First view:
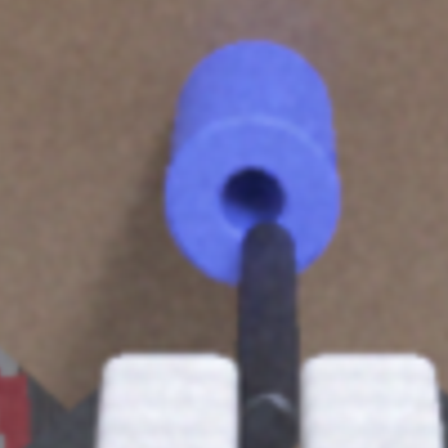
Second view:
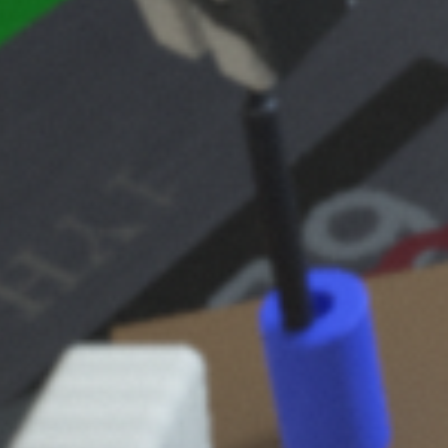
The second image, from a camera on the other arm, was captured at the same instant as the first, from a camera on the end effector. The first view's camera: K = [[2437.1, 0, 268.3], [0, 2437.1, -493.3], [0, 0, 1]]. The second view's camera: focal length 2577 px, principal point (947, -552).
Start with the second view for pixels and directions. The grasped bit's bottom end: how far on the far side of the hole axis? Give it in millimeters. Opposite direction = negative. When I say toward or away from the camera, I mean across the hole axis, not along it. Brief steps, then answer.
The second view: leading end at (299, 324), hole at (312, 305)
The first view: leading end at (268, 247), hole at (251, 202)
Let g be the gap along the axis, d the offset away from the second view's camera, and s the offset to the right in the second view
s ≈ -1.4 mm
In the second view it looks -1.3 mm out along the axis: 0.75 g + 0.66 d = -1.3
In the first view it looks 1.0 mm across the axis (right is positive): -0.82 d + 0.58 s = 1.0
Solving: g = 0.2 mm, d = -2.2 mm
Answer: -2.2

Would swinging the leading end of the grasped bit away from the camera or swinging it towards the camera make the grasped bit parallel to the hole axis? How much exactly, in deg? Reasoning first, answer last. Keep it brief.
If it were straight, the grasped bit would be seen about 48° from end-on
It's seen about 48° from end-on
Its rear end leans 48 - 48 = 0°
Answer: 0°
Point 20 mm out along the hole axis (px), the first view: (248, 331)
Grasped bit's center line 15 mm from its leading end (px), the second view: (275, 196)
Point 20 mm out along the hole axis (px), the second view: (280, 134)
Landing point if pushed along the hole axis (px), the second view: (299, 325)
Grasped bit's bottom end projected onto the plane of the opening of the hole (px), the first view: (268, 246)

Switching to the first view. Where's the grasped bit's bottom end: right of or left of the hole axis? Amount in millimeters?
0.9 mm right

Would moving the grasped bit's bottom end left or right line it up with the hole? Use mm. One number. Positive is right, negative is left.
-0.9

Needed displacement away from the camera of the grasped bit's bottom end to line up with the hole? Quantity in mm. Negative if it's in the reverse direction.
-2.5

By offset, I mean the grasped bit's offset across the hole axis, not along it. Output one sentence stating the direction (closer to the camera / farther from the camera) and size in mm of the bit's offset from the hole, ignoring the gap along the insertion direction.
The bit is 2.5 mm farther from the camera.
